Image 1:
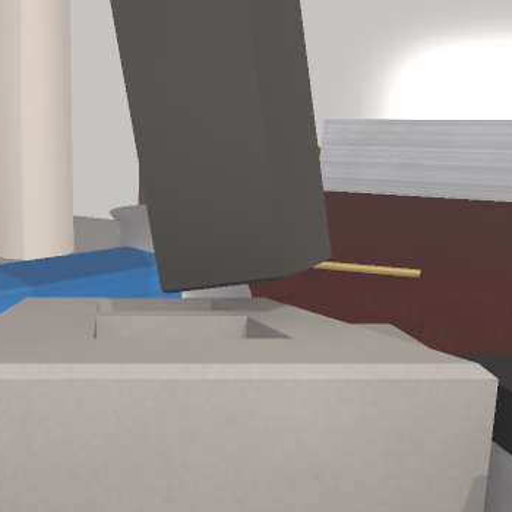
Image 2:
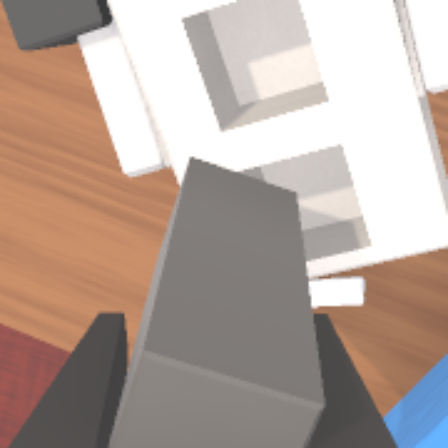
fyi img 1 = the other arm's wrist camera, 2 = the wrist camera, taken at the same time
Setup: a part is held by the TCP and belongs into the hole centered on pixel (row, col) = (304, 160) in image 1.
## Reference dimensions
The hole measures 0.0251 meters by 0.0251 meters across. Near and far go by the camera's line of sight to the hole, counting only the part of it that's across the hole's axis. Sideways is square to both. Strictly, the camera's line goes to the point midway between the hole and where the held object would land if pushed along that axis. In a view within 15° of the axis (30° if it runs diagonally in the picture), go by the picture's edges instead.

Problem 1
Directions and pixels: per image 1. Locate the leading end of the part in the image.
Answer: (248, 276)

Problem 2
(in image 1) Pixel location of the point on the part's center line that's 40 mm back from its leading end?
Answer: (216, 62)

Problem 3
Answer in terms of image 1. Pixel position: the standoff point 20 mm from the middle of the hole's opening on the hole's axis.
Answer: (161, 202)

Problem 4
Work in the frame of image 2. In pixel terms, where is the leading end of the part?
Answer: (226, 224)

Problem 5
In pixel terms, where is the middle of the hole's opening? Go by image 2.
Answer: (304, 209)

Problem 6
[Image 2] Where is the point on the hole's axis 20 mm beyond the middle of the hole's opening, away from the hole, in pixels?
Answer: (291, 245)

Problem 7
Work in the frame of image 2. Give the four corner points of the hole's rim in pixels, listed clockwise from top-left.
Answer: (235, 172), (341, 143), (372, 246), (270, 270)

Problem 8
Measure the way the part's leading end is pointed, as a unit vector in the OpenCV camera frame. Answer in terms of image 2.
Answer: [-0.02, -0.45, 0.89]

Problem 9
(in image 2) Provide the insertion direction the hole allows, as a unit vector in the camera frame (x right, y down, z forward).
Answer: [0.16, -0.50, 0.85]

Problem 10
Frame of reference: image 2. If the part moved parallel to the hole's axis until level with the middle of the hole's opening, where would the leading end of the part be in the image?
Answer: (231, 214)

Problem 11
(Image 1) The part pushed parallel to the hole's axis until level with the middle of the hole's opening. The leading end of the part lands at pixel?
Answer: (246, 305)

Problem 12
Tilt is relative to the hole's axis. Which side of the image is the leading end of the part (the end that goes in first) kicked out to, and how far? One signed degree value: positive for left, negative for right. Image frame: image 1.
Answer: -11°

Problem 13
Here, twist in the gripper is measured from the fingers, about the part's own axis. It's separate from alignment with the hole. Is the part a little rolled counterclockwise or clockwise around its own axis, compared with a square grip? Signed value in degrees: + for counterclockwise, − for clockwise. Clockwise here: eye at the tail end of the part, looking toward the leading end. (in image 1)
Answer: -19

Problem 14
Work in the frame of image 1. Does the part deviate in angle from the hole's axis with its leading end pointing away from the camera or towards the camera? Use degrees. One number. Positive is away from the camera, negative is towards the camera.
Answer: 2

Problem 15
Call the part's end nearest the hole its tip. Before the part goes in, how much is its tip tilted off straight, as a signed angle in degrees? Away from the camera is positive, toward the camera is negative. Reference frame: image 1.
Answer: +2°
